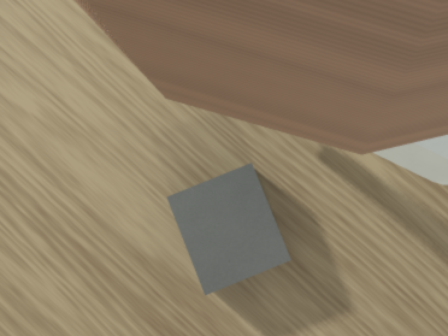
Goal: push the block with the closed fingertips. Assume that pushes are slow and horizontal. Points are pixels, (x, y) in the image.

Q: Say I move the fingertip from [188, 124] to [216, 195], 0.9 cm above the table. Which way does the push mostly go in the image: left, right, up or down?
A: down

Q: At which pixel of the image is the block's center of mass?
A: [229, 227]

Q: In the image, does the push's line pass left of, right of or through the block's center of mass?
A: Through it

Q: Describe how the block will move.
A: It slides along with almost no turn.
